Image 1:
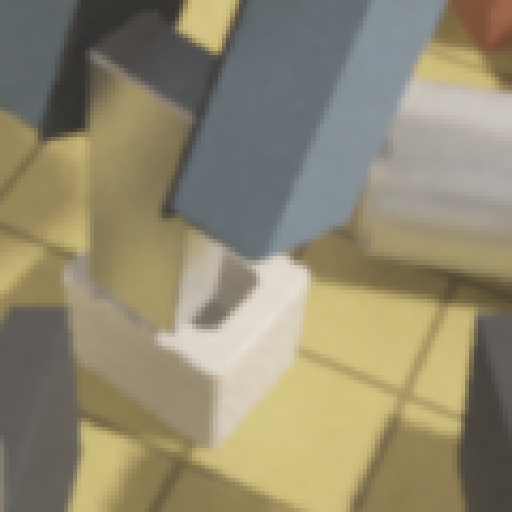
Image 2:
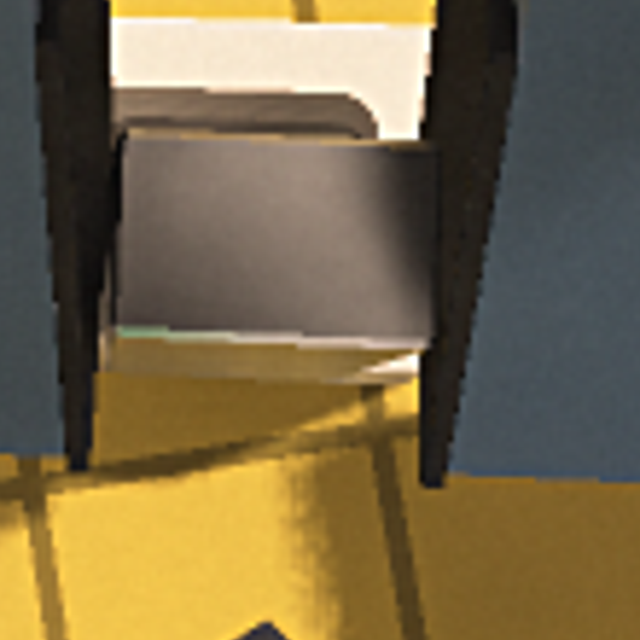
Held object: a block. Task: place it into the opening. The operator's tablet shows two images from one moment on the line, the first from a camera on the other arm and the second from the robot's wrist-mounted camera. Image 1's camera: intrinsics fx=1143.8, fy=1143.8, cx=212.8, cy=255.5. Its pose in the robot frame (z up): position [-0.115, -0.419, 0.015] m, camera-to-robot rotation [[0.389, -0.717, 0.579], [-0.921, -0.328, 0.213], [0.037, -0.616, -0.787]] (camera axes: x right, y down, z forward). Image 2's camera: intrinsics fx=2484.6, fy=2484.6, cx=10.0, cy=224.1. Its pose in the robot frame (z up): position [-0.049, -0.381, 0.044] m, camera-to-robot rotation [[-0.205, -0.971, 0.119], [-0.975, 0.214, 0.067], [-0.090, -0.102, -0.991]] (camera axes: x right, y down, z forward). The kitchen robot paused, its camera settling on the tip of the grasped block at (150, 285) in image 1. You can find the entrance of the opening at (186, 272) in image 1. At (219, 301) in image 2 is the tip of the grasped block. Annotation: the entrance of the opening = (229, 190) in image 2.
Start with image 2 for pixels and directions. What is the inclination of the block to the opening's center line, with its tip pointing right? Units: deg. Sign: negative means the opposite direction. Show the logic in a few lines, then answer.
Tip at (219, 301)
30 mm back along its center line: (260, 256)
If it were straight, that would be at (215, 254)
The difference has a component of 45.9 px right
At about 21.85 px/mm, that's 45.9 / 21.85 = 2.1 mm
Its back end leans asin(2.1 / 30) = 4° that way, so its tip points left
Answer: -4
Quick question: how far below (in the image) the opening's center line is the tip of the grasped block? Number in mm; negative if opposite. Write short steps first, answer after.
Tip at (219, 301), opening at (229, 190)
Gap along the axis ≈ 4.3 mm
Pushed straight in, it lands at (220, 306)
Its miss has a component of 115.7 px toward the bottom of the picture
Scale that way ≈ 16.65 px/mm
Offset = 115.7 / 16.65 = 6.9 mm
Answer: 6.9
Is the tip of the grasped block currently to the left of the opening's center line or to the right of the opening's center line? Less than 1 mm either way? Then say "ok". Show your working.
Tip at (219, 301), opening at (229, 190)
Gap along the axis ≈ 4.3 mm
Pushed straight in, it lands at (220, 306)
Its miss has a component of 10.6 px left
Scale that way ≈ 16.78 px/mm
Offset = 10.6 / 16.78 = 0.6 mm
Answer: ok
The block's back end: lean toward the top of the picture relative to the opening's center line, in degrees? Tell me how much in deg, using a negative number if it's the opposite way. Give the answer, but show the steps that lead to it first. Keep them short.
Tip at (219, 301)
30 mm back along its center line: (260, 256)
If it were straight, that would be at (215, 254)
The difference has a component of 1.9 px toward the bottom of the picture
At about 21.68 px/mm, that's 1.9 / 21.68 = 0.1 mm
Its back end leans asin(0.1 / 30) = 0° that way
Answer: 0
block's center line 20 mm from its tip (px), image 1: (159, 184)
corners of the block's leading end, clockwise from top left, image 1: (84, 276), (130, 233), (216, 293), (172, 339)
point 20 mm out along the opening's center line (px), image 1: (189, 169)
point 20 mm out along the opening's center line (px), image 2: (228, 146)
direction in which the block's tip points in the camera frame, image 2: [0.02, 0.10, 0.99]
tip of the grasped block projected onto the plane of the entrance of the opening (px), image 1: (151, 305)
